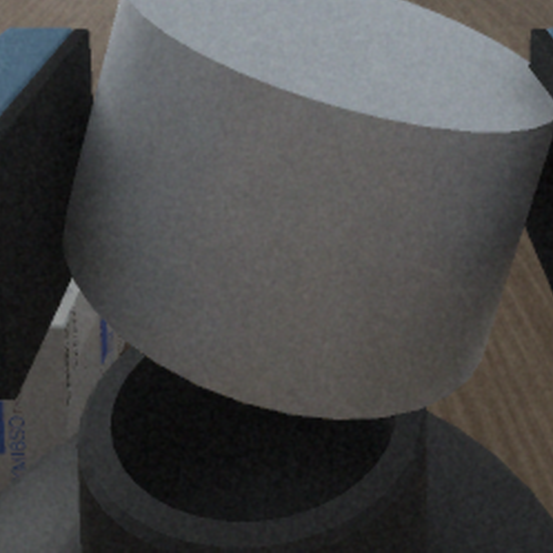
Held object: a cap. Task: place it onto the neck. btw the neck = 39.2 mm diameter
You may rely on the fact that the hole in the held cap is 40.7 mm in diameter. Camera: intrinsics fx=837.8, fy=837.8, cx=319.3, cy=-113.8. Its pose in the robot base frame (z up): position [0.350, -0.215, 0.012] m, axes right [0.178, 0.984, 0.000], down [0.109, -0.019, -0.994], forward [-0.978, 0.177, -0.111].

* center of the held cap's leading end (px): (278, 255)
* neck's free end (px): (255, 400)
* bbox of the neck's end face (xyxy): [84, 301, 420, 547]
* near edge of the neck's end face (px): (253, 547)
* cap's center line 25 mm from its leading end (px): (340, 35)
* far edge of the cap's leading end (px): (275, 159)
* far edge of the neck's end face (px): (256, 301)
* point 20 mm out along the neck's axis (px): (253, 234)
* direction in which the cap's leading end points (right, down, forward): [-0.26, 0.96, 0.11]
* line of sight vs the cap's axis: 60°
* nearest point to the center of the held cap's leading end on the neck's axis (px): (253, 236)
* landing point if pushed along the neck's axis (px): (279, 426)
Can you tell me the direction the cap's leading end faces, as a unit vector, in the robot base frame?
[-0.05, -0.26, -0.96]
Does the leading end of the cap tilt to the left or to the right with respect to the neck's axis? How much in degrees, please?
left, 15°
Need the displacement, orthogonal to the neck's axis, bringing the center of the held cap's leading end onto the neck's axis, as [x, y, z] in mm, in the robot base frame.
[-4.4, -2.2, 0.0]
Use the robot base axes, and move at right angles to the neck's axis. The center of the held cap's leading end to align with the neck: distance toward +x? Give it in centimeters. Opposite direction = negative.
-0.44
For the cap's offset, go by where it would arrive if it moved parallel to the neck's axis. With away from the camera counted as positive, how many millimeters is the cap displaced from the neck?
-4.1 mm
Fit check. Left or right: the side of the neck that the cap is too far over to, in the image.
Right
